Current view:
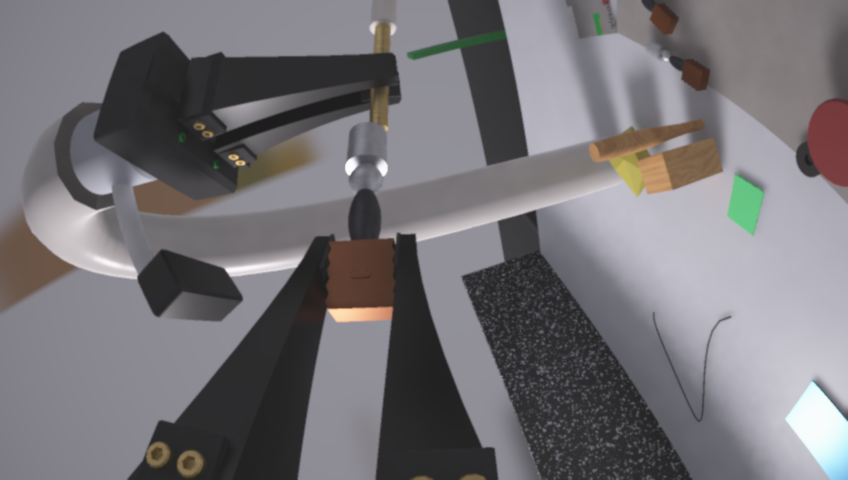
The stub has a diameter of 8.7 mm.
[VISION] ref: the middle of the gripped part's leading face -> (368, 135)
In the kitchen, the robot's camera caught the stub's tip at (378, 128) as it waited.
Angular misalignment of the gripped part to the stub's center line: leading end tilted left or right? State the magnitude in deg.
0°
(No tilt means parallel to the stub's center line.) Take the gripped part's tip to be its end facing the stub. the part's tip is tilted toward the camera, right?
no
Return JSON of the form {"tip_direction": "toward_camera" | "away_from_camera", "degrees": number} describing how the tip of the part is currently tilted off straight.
{"tip_direction": "away_from_camera", "degrees": 17}
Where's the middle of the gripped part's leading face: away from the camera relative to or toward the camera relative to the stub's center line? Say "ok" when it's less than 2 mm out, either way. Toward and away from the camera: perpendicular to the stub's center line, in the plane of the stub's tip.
ok
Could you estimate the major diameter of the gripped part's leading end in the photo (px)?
38 px
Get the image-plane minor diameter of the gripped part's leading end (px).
27 px
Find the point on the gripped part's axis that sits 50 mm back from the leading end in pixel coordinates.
(364, 230)
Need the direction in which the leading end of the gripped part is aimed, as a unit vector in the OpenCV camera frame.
[-0.06, -0.87, 0.49]
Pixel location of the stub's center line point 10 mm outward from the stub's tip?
(377, 147)
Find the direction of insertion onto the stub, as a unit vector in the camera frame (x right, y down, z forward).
[-0.02, -0.97, 0.23]
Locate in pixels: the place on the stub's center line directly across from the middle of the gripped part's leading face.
(378, 136)
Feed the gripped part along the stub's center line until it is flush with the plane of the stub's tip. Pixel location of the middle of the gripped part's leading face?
(368, 127)
